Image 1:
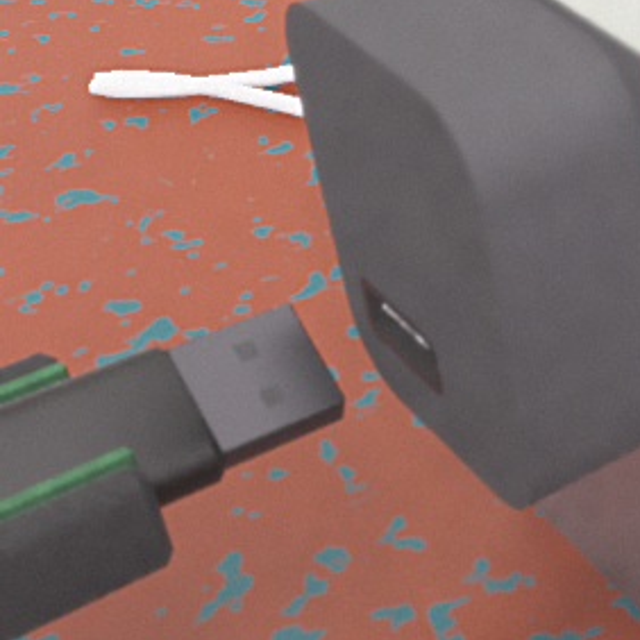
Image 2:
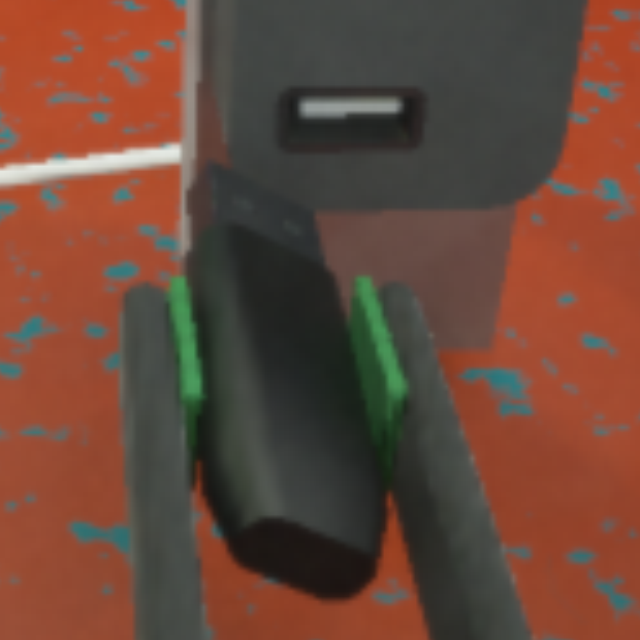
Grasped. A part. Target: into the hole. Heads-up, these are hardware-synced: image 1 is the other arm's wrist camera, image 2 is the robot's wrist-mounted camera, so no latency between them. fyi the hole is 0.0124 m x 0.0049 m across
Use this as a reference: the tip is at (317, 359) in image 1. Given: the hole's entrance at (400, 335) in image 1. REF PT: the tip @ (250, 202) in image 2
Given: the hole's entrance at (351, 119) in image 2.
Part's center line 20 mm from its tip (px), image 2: (270, 325)
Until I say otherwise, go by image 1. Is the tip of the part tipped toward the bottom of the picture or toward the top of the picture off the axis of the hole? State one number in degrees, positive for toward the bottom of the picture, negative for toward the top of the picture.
1
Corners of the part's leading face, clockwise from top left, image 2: (208, 157), (315, 212), (289, 246), (183, 193)
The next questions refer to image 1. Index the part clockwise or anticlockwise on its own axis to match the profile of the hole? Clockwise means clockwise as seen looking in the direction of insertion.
Anticlockwise
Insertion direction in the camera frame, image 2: [0.00, -0.55, 0.83]
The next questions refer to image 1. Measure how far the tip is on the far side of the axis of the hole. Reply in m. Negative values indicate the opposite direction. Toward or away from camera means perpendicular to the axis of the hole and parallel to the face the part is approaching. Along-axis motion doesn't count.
0.012
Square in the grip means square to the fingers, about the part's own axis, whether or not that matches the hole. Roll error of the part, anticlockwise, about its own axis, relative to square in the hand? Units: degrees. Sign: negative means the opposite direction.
-28
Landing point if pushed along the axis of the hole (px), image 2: (244, 177)
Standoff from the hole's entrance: 0.005 m
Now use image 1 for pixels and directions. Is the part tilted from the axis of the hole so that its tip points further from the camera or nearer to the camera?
Nearer
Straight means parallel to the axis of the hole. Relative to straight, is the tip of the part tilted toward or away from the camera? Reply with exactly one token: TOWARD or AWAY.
TOWARD
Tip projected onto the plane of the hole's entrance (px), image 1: (363, 339)
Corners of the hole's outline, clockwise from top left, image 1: (364, 285), (429, 345), (437, 387), (374, 326)
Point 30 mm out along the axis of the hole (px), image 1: (68, 483)
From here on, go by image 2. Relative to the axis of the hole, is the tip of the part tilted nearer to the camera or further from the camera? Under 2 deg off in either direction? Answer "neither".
neither
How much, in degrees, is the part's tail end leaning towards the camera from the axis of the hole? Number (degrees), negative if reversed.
1
